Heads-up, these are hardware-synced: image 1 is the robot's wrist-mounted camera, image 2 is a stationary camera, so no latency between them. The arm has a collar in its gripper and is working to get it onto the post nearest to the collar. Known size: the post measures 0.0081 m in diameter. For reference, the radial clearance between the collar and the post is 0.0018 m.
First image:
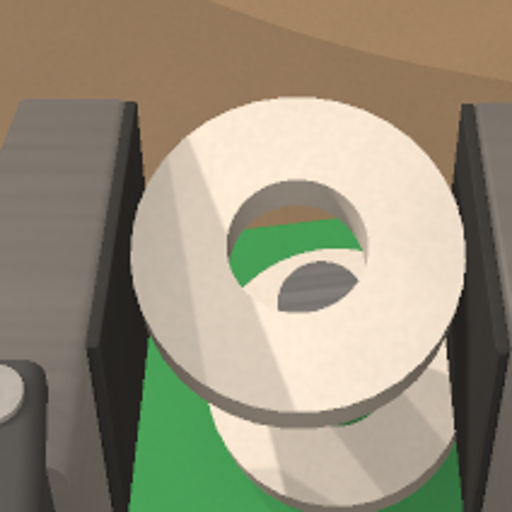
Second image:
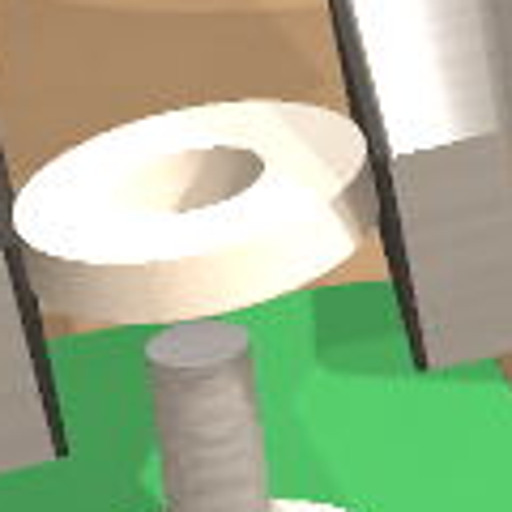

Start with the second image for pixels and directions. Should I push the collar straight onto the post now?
Not yet. Swing the collar's tail end 5° right, pivoting on its leading end. Move the collar 1 mm left. Then slide it straight on.
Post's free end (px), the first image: [321, 302]
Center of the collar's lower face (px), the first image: [297, 268]
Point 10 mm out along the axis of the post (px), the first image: [312, 262]
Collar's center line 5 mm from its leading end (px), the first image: [297, 246]
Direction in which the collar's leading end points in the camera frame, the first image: [0.03, 0.50, 0.87]
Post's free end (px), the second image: [198, 343]
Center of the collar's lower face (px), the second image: [204, 242]
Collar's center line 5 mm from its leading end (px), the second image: [191, 185]
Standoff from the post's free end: 9 mm
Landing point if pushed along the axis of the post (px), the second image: [216, 341]
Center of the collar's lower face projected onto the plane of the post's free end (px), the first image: [305, 302]

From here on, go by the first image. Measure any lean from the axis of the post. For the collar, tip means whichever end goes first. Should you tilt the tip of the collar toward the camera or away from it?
toward

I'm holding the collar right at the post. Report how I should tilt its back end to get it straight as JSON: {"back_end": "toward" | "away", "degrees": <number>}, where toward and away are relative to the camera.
{"back_end": "away", "degrees": 2}
